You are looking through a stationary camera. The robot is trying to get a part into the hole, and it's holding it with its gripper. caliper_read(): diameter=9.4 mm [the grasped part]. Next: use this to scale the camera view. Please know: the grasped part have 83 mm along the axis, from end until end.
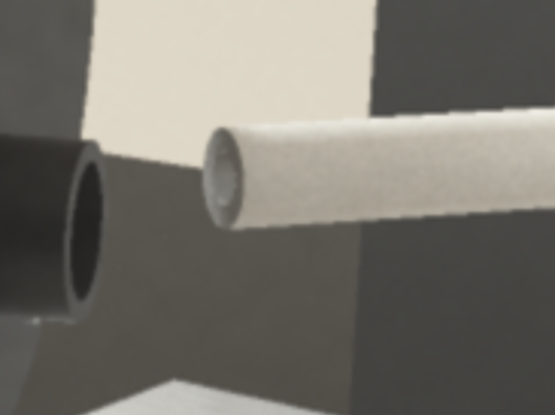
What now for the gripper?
Swing the part's rear end 7.3° toward the bottom of the picture and 33.0° nearer to the camera, pivoting on its tip. Move the part 5.5 mm toward the bottom of the picture and 25.5 mm nearer to the camera. Then slide it straight in.
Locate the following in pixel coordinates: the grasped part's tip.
(223, 178)
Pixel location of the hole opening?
(86, 231)
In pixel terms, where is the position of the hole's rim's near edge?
(70, 231)
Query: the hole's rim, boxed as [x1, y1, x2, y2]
[69, 161, 102, 301]
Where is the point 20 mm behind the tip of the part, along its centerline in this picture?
(419, 166)
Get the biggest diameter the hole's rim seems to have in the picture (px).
141
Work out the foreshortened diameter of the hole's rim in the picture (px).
31
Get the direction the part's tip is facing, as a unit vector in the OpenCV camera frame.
[-0.97, 0.08, -0.25]
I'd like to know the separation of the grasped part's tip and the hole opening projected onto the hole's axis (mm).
6.8
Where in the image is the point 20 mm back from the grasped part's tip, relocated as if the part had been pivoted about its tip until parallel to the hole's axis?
(444, 193)
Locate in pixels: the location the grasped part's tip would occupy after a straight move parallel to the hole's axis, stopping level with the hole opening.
(150, 173)
